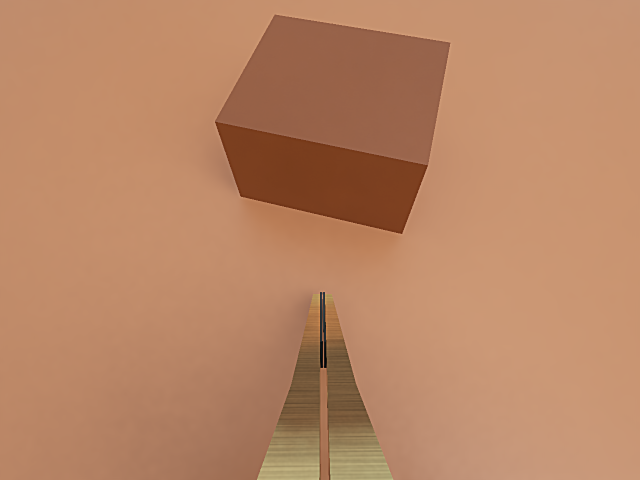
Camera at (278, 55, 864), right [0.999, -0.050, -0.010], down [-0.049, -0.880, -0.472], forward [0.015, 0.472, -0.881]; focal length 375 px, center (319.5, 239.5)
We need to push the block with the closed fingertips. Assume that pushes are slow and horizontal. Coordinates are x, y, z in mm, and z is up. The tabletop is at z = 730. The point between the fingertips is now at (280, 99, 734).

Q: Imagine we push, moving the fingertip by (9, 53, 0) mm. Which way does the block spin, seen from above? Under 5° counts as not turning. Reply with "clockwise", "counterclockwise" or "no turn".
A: no turn
